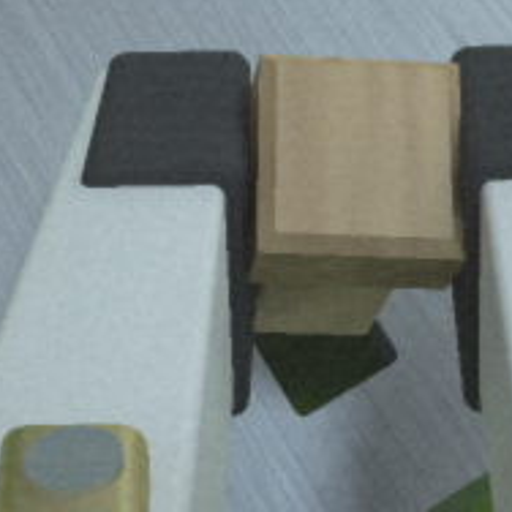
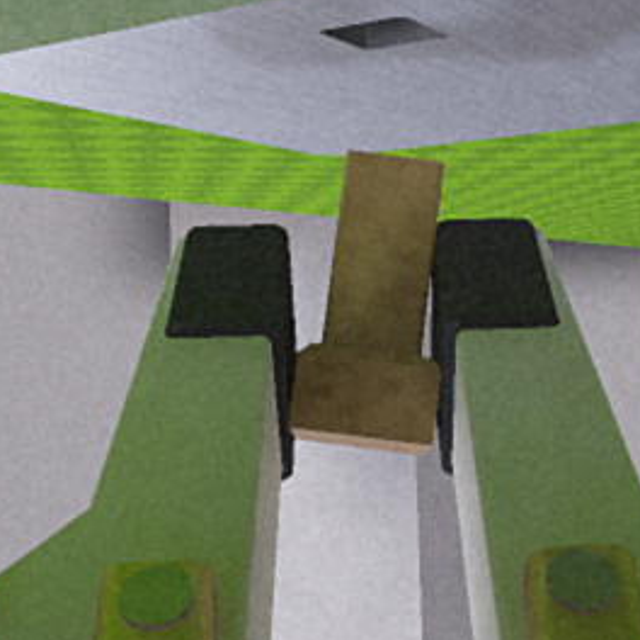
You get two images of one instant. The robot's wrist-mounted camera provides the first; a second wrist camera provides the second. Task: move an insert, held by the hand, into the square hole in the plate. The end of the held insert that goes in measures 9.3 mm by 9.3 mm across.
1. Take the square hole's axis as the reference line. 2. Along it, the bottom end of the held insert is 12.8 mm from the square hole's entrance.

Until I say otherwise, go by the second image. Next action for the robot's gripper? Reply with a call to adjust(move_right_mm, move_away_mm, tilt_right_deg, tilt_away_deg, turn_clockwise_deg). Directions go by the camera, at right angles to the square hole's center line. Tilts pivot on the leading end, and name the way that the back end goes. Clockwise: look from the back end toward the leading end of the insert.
adjust(-0.6, -0.8, 9, 5, -31)
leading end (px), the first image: [307, 271]
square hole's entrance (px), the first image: [320, 339]
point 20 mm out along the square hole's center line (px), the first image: [312, 245]
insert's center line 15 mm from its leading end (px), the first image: [336, 209]
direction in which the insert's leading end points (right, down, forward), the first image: [-0.14, 0.48, 0.87]
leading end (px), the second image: [394, 166]
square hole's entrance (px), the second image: [384, 34]
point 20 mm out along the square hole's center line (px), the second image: [391, 240]
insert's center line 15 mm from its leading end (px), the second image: [375, 318]
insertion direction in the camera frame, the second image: [-0.03, -1.00, 0.01]
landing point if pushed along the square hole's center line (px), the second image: [389, 36]
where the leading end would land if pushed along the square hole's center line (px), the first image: [312, 329]

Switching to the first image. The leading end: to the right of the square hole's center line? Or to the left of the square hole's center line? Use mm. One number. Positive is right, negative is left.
-0.5
